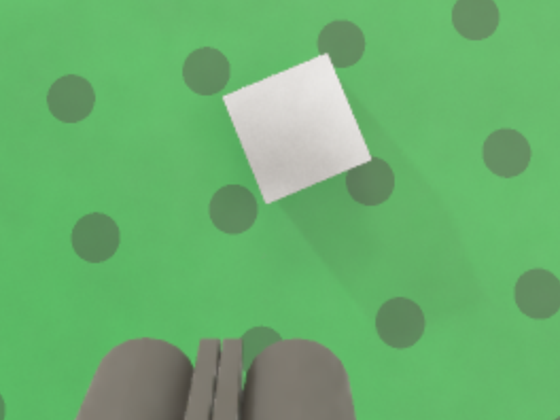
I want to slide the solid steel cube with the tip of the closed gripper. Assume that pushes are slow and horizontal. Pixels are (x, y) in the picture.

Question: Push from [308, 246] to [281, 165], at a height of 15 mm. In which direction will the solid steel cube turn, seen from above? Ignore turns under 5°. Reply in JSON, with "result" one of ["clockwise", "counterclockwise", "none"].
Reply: {"result": "clockwise"}

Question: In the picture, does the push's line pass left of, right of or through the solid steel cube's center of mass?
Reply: Left of it

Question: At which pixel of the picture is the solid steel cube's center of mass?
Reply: [295, 125]

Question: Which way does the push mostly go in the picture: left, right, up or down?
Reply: up
